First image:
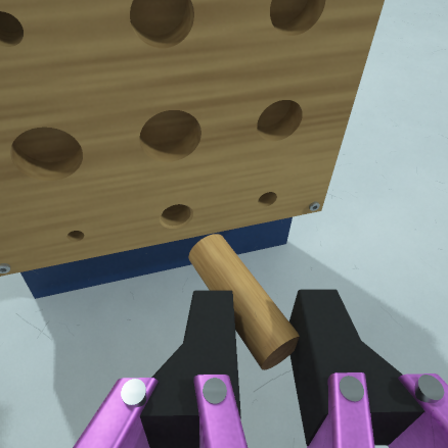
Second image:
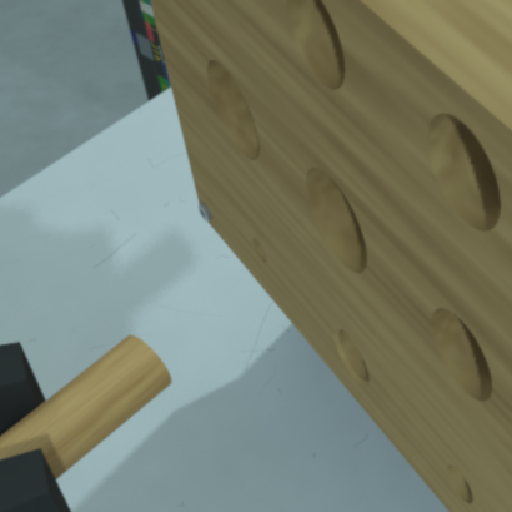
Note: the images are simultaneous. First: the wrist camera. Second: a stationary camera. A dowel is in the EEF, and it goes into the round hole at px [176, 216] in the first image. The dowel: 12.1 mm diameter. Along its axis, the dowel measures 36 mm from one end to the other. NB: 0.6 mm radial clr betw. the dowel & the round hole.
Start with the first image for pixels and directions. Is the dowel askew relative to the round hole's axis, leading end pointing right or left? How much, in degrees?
15° left
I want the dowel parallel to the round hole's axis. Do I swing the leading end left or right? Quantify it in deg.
15° right
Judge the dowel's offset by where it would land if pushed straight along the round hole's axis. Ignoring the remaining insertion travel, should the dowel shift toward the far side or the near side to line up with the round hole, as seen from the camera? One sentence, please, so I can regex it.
It should shift toward the far side.
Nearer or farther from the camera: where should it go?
farther
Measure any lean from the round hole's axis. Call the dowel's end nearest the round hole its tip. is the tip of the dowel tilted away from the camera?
no
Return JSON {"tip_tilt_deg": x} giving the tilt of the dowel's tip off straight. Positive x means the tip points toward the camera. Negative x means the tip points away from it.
{"tip_tilt_deg": 3}
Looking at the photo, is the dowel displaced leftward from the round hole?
No
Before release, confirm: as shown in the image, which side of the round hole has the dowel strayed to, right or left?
Right
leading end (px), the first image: (206, 249)
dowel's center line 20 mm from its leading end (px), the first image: (244, 302)
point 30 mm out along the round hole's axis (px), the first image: (192, 273)
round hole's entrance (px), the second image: (351, 357)
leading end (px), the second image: (149, 360)
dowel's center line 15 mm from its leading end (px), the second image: (87, 410)
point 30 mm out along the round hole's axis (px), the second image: (235, 419)
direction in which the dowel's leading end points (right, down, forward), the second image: [0.63, -0.62, 0.46]
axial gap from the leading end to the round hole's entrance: 44.0 mm
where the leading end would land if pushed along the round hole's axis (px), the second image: (344, 263)
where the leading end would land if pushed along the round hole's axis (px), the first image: (176, 159)
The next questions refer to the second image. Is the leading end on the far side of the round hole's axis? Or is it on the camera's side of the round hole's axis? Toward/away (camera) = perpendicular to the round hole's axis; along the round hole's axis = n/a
camera's side
